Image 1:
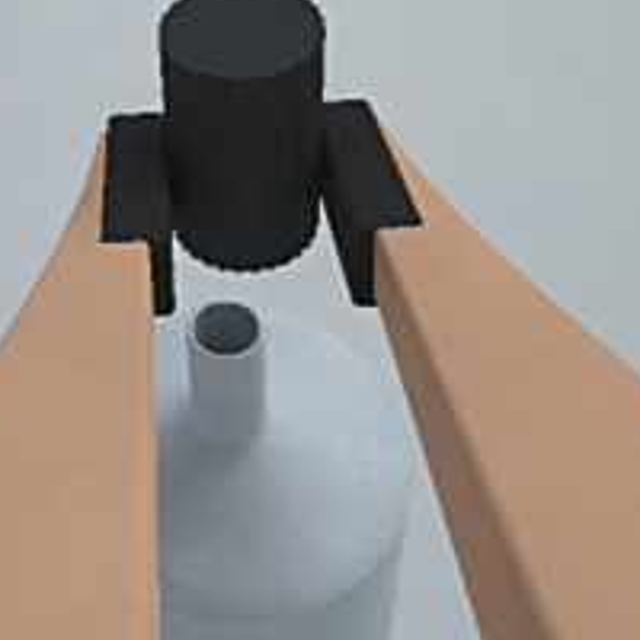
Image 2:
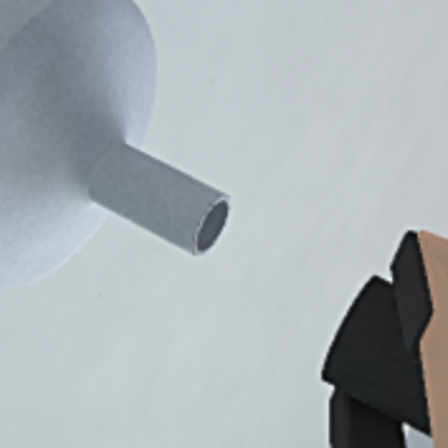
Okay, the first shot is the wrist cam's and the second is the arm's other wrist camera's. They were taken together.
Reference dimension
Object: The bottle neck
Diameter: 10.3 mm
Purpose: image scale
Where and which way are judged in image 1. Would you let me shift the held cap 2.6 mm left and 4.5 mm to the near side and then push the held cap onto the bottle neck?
No. That move goes the wrong way. Swing the held cap's rear end 4° to the near side, pivoting on its leading end. Shift the held cap 2.6 mm left and 4.5 mm to the far side. Then guide it straight on.
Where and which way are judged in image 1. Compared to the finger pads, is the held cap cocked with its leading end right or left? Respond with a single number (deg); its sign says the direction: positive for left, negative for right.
0
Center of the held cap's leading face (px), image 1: (244, 219)
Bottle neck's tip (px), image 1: (225, 328)
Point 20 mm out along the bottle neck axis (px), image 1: (221, 225)
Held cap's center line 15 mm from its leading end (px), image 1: (242, 117)
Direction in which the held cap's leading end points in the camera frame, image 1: [0.11, 0.75, 0.65]
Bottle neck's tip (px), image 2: (212, 226)
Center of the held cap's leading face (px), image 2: (349, 327)
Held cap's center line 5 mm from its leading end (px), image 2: (381, 344)
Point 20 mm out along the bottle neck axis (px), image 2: (328, 286)
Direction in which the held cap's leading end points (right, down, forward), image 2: [-0.86, -0.45, 0.24]
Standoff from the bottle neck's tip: 26.2 mm
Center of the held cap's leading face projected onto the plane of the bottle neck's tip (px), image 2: (193, 244)
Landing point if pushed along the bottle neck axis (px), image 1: (247, 356)
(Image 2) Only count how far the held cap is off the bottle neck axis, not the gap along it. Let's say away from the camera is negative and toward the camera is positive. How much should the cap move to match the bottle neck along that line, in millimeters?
-3.5 mm
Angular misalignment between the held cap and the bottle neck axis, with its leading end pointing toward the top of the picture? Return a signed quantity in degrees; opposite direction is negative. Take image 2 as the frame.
-1
